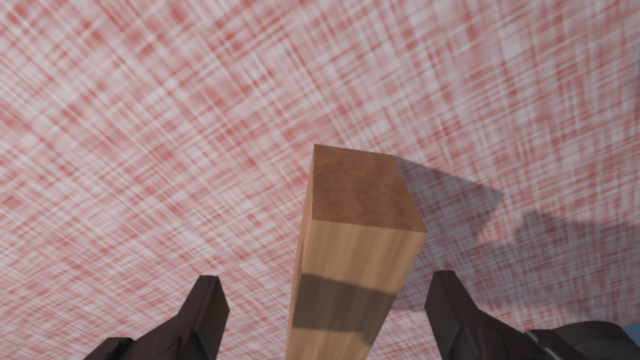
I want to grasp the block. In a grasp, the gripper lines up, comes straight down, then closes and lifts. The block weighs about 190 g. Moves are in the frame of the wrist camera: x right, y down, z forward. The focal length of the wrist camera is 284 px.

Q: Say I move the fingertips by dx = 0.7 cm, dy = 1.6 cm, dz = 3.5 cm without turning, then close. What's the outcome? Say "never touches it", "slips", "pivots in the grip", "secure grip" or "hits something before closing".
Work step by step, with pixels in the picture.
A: Open fingertips: [263, 297] and [416, 294]
Their height above the table: 5.5 cm
Way in: clear.
The fingers overlap it by 0.9 cm from their tips.
Width at the pads: 4.8 cm
Once gripped, the pads press on it about 10° from head-on.
Weight: about 190 g
Center of mass: [338, 260], 0.1 cm horizontally from the middle of where it's gripped
The pads can hold that.
Answer: secure grip

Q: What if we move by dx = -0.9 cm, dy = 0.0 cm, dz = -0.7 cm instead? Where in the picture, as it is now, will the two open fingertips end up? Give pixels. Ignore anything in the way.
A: [191, 301] and [409, 297]

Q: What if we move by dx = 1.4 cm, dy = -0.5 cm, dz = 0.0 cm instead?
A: [260, 280] and [463, 276]

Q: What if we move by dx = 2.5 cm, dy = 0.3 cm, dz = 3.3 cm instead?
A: [297, 272] and [452, 269]

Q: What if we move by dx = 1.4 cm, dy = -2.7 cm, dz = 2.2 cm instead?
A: [270, 215] and [439, 211]

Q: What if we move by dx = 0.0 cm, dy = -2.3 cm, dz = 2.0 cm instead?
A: [240, 224] and [410, 220]

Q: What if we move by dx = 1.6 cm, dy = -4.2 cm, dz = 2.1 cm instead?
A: [276, 182] and [446, 178]

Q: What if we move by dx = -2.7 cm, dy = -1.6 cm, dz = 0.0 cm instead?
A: [154, 251] and [356, 247]
